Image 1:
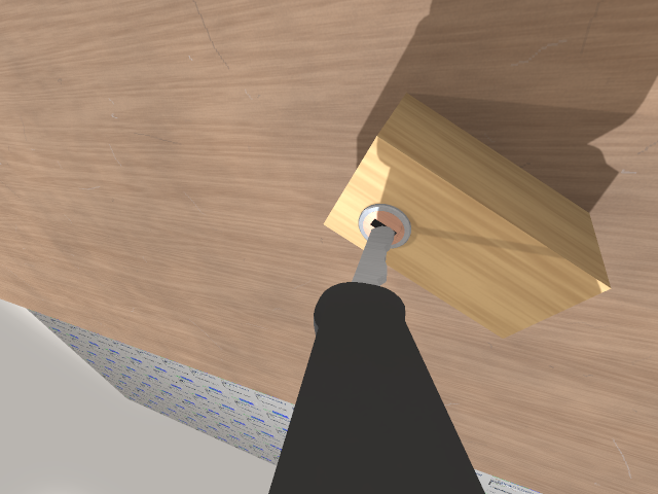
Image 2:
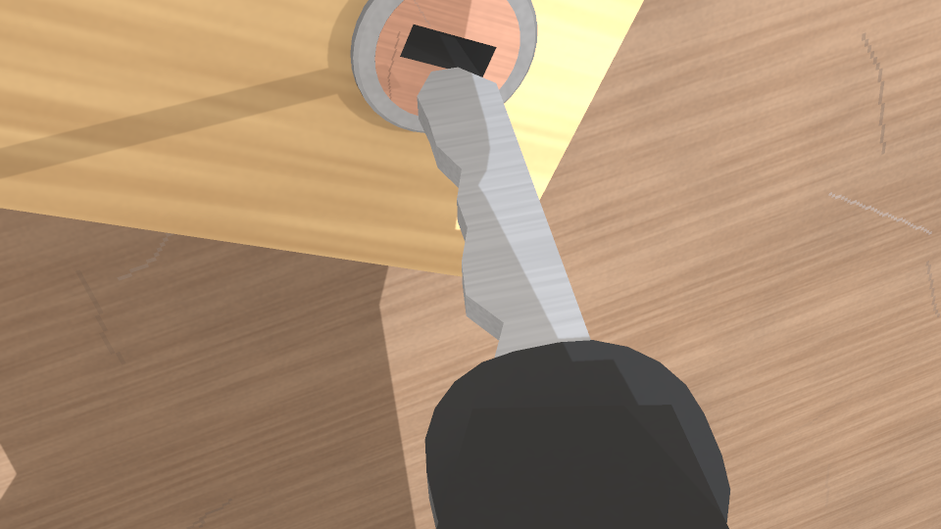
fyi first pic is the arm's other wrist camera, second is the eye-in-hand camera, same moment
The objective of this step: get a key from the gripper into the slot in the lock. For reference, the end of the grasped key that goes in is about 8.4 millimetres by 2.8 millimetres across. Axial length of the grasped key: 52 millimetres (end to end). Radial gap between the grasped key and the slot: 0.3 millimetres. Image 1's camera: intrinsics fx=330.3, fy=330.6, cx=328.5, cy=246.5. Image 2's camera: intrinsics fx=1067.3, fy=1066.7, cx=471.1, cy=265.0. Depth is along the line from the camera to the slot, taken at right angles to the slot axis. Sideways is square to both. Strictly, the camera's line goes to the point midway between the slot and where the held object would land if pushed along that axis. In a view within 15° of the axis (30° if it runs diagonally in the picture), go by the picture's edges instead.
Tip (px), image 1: (385,230)
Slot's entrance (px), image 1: (383,228)
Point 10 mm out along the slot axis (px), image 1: (375,247)
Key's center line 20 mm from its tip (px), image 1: (375,263)
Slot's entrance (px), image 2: (448,51)
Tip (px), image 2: (444,80)
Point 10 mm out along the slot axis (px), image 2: (483,103)
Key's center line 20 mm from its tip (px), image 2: (496,239)
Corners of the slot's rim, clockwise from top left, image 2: (413,23), (496,46), (482,77), (399,56)
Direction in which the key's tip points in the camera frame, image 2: [-0.23, -0.76, 0.61]
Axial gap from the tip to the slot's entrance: 2.5 mm
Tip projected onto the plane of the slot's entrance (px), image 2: (437,68)
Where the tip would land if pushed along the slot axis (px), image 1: (387,225)
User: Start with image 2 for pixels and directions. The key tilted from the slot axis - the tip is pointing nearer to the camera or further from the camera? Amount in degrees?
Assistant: Nearer, 7°
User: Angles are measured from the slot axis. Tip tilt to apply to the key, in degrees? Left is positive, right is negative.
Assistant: +10°
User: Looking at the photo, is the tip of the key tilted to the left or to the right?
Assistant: To the right.
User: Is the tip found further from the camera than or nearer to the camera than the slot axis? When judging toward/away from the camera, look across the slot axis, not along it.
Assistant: Further
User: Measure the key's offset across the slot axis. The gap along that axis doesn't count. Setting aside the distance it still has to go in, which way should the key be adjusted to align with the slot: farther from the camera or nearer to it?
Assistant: Nearer
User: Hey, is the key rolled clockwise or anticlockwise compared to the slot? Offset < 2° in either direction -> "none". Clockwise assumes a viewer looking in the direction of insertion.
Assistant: Anticlockwise
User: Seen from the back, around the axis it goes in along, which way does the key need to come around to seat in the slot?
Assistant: Clockwise
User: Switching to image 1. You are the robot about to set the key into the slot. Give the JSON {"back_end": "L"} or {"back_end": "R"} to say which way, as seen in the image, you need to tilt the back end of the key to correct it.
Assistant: {"back_end": "L"}
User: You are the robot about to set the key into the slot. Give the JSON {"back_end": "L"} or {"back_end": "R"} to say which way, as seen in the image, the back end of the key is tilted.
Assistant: {"back_end": "R"}
